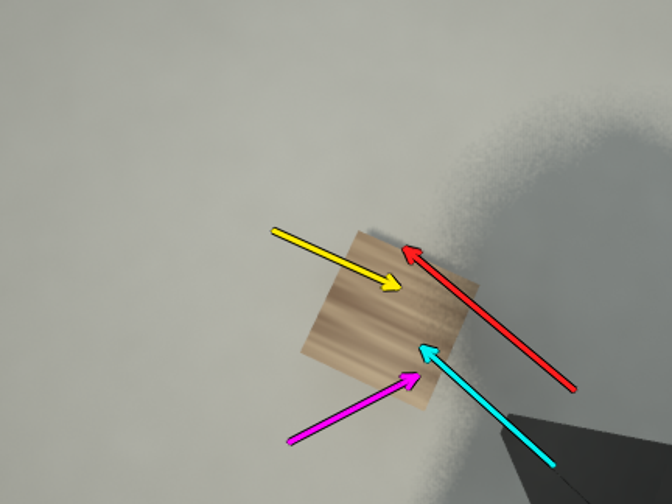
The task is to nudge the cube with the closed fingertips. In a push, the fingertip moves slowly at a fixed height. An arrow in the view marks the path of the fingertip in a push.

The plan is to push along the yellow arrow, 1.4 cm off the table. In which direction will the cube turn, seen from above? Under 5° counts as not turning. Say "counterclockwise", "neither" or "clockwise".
clockwise
